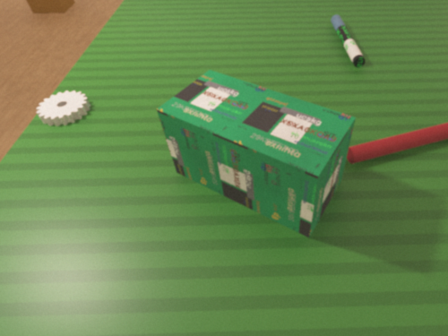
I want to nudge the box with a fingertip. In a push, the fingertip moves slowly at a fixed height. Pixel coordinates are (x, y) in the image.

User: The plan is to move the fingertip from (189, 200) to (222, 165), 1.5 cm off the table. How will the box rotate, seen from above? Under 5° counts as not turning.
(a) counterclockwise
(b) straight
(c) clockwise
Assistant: c
